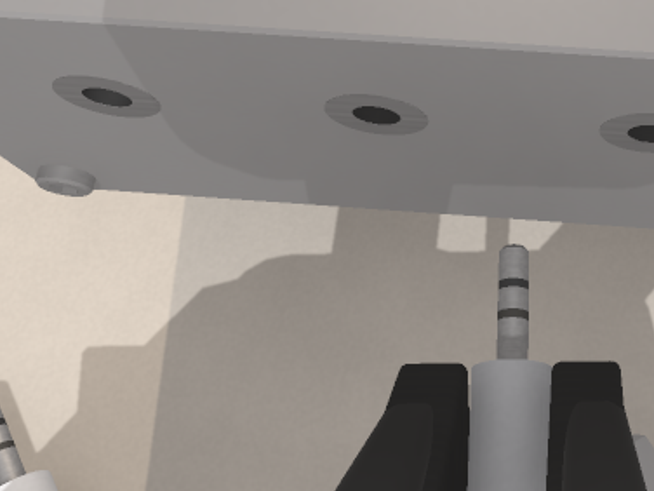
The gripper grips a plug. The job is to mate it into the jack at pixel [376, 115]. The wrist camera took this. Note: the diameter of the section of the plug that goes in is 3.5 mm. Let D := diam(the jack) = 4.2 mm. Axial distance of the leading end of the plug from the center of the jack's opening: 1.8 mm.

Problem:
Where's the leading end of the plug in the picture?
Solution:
[514, 247]
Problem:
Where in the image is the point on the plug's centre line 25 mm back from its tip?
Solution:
[510, 475]
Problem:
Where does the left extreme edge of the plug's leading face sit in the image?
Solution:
[503, 247]
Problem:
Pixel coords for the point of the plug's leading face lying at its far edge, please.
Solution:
[513, 251]
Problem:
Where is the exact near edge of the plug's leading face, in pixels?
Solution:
[515, 244]
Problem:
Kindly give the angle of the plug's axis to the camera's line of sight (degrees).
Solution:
70°
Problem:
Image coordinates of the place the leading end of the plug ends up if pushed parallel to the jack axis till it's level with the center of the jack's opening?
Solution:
[515, 233]
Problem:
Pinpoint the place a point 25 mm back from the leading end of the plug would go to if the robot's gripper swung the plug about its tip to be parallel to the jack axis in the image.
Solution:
[491, 476]
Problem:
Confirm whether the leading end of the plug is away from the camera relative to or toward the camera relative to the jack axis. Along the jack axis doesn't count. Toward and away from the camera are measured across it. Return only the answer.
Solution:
away
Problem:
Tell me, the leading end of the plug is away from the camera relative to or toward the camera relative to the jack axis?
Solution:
away
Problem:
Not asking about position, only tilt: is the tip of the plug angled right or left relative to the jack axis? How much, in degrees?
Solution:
left, 4°
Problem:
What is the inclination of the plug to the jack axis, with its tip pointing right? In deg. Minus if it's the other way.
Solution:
-4
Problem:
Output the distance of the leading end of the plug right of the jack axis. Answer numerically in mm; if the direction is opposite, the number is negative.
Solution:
15.2
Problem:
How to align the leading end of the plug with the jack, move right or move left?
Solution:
left
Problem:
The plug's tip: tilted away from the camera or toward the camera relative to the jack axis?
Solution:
away
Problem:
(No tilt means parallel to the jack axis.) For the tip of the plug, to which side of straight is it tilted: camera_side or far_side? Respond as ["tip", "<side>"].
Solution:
["tip", "far_side"]
